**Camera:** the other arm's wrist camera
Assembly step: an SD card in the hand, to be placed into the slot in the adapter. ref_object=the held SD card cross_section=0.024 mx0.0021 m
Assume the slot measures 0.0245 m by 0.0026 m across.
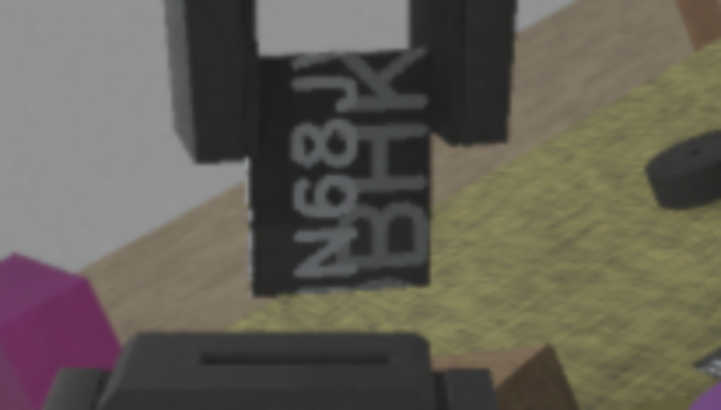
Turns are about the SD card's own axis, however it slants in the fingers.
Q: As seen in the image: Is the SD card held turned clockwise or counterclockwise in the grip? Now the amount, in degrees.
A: Clockwise, 4 deg
